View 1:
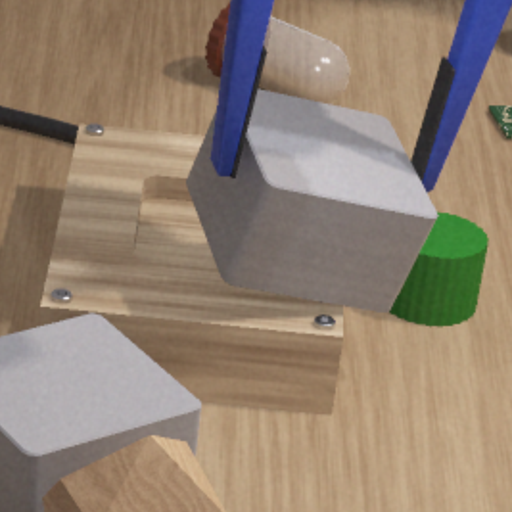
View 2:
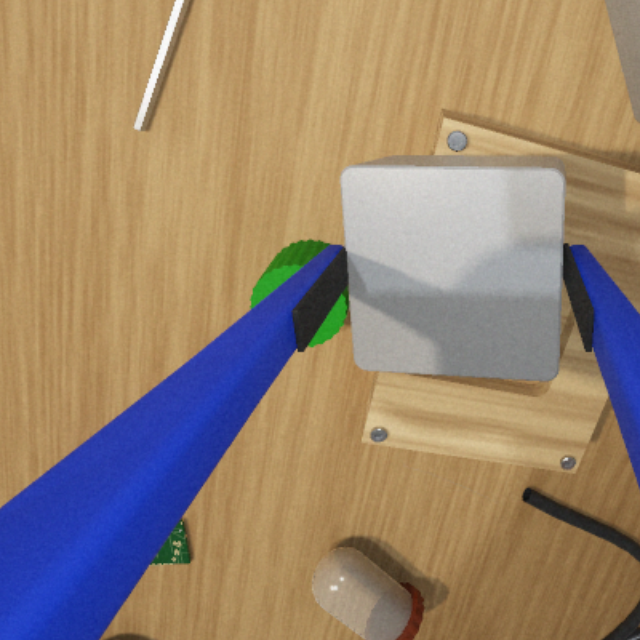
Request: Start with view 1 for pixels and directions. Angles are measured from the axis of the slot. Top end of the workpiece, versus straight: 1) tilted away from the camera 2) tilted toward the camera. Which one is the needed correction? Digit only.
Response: 1
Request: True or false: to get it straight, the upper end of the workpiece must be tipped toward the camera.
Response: False
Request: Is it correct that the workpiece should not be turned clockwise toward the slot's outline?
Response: No
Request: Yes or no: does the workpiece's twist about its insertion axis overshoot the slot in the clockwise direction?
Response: No
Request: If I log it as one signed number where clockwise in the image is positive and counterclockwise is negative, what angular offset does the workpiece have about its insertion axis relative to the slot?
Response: -17°
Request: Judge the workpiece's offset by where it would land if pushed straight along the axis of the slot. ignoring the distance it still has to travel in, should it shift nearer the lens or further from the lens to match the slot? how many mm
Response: further from the lens, 27.2 mm
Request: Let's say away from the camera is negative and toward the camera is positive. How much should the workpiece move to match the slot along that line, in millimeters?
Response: -27.2 mm
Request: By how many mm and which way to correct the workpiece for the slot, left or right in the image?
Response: 17.1 mm left
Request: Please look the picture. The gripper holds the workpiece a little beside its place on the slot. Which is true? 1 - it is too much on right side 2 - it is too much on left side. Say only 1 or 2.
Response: 1
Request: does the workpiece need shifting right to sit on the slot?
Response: no
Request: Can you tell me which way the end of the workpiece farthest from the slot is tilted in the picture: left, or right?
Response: Right
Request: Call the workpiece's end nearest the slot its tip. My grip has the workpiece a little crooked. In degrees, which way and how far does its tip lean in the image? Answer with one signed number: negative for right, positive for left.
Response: 16°
